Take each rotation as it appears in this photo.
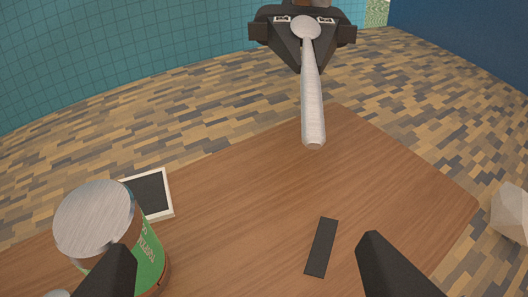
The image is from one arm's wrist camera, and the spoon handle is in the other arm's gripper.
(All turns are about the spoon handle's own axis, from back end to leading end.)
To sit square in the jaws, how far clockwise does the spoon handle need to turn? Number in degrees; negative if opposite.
-5
